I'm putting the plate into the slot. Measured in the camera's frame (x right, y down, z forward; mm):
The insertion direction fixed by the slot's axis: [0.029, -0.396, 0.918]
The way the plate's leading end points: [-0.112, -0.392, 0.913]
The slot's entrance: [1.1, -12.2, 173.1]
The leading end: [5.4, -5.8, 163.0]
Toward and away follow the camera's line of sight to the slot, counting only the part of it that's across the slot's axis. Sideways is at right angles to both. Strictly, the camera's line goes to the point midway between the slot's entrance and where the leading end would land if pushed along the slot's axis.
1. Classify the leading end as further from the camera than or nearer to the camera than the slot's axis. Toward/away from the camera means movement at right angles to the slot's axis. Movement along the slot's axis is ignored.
further
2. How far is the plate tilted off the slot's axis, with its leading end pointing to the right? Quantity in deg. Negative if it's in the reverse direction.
-8
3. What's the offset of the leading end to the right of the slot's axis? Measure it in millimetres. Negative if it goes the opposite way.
4.7
